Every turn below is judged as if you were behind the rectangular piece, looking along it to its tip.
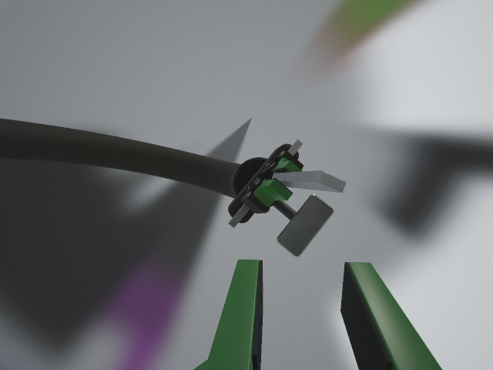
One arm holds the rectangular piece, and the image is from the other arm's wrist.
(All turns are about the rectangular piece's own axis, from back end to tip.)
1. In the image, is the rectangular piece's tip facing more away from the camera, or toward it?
Toward
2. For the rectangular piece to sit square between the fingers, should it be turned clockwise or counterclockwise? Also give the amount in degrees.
Counterclockwise, 18 deg
